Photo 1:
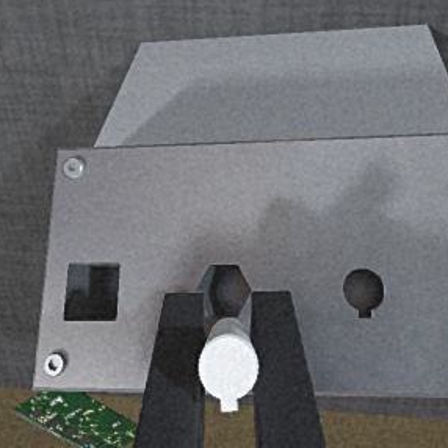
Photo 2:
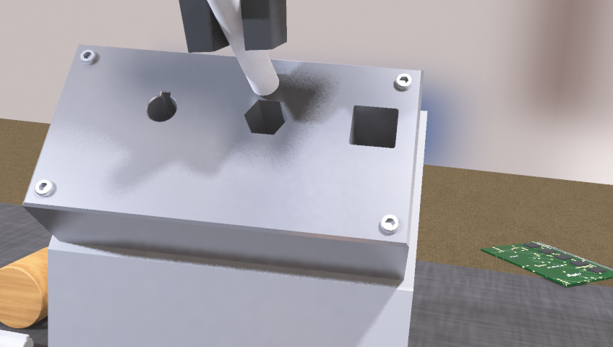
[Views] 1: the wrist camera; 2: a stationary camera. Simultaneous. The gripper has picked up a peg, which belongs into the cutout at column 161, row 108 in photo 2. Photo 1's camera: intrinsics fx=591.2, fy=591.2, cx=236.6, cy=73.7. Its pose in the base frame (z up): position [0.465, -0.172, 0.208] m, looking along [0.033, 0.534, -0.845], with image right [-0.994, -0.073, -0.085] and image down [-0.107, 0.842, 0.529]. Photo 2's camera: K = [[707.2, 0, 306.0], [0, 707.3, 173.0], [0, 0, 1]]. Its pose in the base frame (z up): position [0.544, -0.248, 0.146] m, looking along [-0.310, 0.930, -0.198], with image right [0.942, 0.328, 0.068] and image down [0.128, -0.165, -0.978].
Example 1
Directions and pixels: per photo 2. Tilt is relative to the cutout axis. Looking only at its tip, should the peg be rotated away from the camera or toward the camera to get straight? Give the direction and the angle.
Away from the camera, 5.1°
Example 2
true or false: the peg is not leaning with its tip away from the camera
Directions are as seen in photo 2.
true
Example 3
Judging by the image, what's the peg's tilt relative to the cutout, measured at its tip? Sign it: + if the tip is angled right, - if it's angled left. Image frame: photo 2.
7.7°
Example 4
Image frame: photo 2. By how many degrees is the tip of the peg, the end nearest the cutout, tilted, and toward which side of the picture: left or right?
7.7° to the right
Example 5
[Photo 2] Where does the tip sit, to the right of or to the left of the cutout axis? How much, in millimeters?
Right, 31.0 mm
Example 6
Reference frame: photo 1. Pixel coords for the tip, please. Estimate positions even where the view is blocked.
[228, 338]
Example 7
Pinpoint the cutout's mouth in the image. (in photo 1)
[363, 289]
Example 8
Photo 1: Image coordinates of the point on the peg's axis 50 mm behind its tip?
[228, 366]
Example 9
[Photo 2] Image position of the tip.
[265, 84]
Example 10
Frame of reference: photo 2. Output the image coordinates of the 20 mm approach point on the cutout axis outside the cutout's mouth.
[142, 68]
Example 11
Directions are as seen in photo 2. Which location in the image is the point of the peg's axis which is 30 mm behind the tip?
[233, 17]
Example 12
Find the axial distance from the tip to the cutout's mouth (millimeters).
1.9 mm
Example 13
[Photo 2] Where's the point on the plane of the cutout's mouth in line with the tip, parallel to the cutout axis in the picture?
[266, 88]
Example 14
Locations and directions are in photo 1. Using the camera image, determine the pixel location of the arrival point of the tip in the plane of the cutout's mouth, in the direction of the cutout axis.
[229, 337]
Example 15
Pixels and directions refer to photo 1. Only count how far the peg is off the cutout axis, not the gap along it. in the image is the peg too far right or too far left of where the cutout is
too far left
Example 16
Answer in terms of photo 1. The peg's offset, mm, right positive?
-29.8 mm
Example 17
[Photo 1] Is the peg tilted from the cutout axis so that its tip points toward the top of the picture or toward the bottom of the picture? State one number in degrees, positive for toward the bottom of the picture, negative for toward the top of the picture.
-0.9
